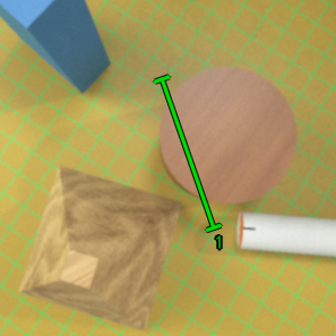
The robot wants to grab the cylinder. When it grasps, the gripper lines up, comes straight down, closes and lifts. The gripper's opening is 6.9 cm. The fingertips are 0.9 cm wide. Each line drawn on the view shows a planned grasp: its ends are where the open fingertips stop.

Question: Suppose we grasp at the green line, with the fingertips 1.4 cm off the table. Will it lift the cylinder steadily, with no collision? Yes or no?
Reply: Yes
